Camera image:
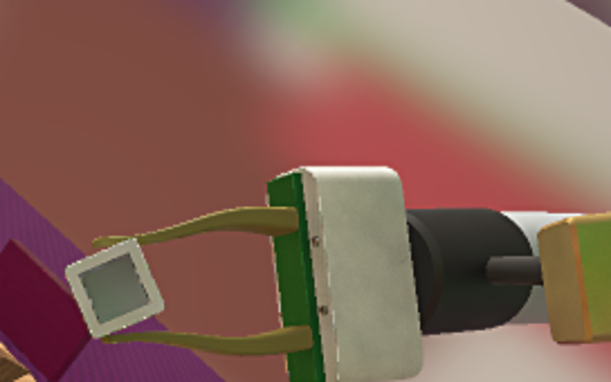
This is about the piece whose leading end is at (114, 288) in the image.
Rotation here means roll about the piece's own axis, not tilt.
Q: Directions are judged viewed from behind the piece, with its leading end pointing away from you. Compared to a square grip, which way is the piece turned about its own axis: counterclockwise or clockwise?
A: Clockwise

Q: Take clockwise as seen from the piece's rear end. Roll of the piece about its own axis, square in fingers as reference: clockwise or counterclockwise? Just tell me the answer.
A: Clockwise
